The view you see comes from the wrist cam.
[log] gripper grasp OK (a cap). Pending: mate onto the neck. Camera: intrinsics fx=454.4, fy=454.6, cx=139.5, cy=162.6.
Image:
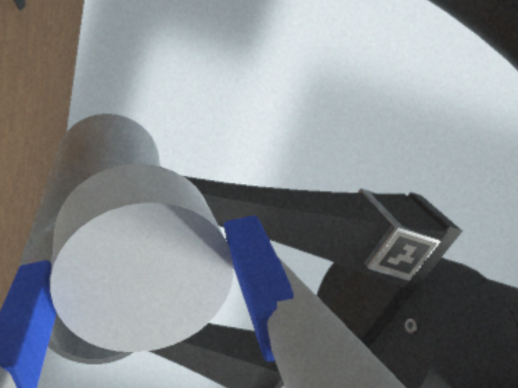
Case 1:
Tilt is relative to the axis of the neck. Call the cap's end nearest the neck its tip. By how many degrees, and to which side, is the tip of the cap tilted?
6° to the left

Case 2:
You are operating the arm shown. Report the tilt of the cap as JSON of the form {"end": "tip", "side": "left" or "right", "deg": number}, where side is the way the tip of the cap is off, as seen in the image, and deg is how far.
{"end": "tip", "side": "left", "deg": 6}

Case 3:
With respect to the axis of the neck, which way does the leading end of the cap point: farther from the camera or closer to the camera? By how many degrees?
2° farther

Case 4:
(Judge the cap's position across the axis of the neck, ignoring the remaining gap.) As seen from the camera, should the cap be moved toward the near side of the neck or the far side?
far

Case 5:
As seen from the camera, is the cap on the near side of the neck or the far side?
near

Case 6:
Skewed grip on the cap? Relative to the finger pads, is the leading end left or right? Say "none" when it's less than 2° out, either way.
Left
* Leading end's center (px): (133, 234)
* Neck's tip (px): (93, 325)
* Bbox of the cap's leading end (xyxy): [54, 163, 210, 296]
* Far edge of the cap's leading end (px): (130, 296)
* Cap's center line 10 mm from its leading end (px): (139, 259)
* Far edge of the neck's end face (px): (92, 364)
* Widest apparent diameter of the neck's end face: 110 px
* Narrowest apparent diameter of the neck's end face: 81 px
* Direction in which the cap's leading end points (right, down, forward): [-0.13, -0.41, 0.90]
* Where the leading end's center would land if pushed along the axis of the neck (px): (133, 229)
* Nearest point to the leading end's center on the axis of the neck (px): (93, 332)
